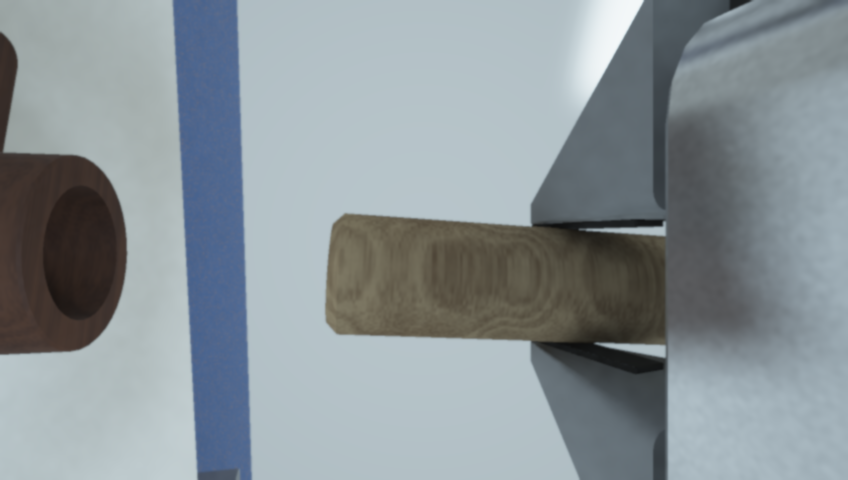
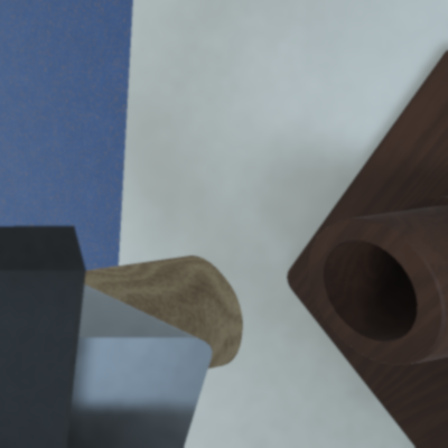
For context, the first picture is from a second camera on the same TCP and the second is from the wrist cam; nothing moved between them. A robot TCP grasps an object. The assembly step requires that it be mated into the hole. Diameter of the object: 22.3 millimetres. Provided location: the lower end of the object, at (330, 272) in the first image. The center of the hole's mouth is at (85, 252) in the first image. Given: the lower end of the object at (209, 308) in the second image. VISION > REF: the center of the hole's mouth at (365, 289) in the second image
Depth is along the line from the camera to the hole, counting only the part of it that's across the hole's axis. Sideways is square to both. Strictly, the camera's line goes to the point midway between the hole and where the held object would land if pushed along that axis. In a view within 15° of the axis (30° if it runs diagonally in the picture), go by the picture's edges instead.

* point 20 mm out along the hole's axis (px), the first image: (213, 251)
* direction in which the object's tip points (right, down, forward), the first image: [-0.99, -0.06, -0.14]
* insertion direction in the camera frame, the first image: [-0.98, 0.00, -0.21]
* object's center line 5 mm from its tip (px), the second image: (188, 311)
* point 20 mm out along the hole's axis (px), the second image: (286, 302)
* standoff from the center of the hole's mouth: 40.4 mm
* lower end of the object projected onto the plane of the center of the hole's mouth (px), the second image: (377, 280)
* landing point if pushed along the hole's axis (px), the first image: (80, 276)
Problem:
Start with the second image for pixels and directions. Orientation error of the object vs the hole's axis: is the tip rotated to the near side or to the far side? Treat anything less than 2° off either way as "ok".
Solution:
far side
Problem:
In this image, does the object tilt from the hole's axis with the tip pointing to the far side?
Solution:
yes
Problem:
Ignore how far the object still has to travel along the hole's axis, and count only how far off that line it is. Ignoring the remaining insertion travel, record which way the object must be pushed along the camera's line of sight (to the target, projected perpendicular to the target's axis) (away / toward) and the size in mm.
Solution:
Away, 3.9 mm
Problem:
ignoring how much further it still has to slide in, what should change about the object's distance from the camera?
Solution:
make it farther
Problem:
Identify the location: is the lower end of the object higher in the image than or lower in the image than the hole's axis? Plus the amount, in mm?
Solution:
1.5 mm higher
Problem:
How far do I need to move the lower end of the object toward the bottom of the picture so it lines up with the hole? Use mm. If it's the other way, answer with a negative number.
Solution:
+1.5
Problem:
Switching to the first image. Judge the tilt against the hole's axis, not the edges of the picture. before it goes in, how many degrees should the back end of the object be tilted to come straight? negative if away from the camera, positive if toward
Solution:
-4°
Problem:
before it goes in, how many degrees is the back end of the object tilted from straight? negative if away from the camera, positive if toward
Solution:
+4°
